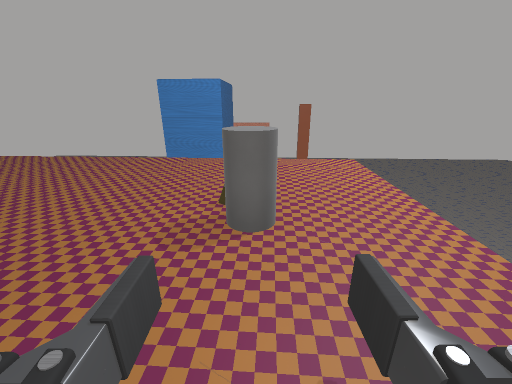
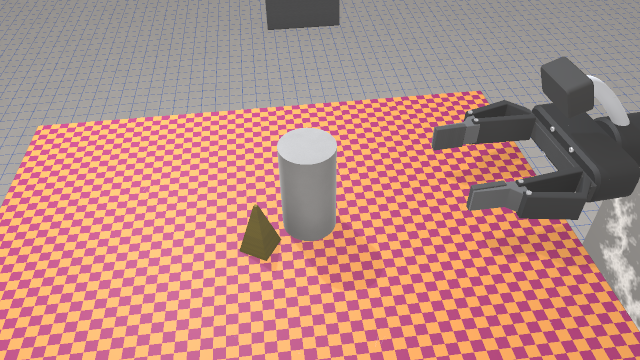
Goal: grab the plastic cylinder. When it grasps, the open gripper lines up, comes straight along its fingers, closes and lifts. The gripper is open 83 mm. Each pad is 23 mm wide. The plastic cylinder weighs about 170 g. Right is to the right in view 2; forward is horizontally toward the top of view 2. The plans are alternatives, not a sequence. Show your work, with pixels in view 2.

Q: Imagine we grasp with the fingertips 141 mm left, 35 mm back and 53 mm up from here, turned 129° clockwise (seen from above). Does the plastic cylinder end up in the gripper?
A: Open fingertips: (260, 133) and (345, 161)
Their height above the table: 95 mm
Way in: clear.
The fingers overlap it by 20 mm from their tips.
Width at the pads: 49 mm
Once gripped, the pads press on it about 15° from head-on.
Weight: about 170 g
Center of mass: (308, 185)
The pads can hold that.
Answer: Yes.

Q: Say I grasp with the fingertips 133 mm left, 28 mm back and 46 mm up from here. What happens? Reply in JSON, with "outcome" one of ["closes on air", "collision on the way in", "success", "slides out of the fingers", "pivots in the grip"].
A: Open fingertips: (302, 120) and (320, 179)
Their height above the table: 89 mm
Way in: clear.
The fingers overlap it by 22 mm from their tips.
Width at the pads: 49 mm
Once gripped, the pads press on it about 10° from head-on.
Weight: about 170 g
Center of mass: (308, 185)
The pads can hold that.
Answer: {"outcome": "success"}
